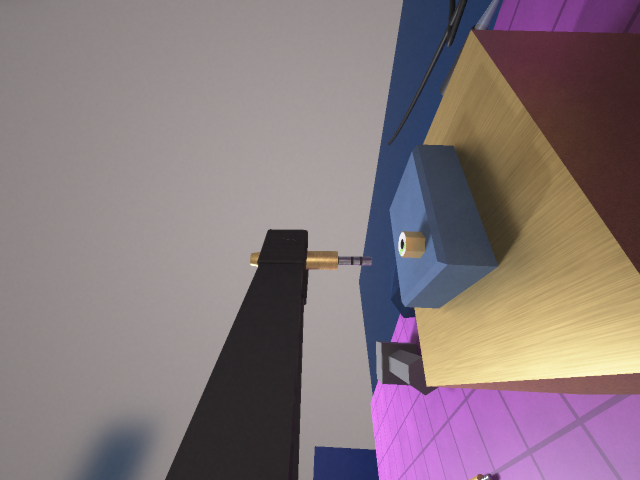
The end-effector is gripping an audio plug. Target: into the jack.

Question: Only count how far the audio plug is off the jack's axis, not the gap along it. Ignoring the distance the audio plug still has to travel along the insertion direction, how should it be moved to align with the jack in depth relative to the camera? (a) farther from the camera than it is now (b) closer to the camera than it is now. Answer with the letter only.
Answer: b

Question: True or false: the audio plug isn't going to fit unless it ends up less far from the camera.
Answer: True

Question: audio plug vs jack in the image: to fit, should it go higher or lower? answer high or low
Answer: high

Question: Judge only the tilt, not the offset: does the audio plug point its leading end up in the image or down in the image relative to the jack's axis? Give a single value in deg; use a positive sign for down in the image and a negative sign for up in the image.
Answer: -1
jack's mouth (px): [402, 244]
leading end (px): [372, 261]
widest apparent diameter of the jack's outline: 11 px
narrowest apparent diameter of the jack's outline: 3 px
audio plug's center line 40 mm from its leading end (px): [272, 259]
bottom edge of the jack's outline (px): [402, 249]
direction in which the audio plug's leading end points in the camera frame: [1.00, 0.02, 0.00]
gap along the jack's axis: 10.6 mm
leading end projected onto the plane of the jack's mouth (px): [398, 262]
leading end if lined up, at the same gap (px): [374, 243]
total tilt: 2°
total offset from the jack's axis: 8.1 mm
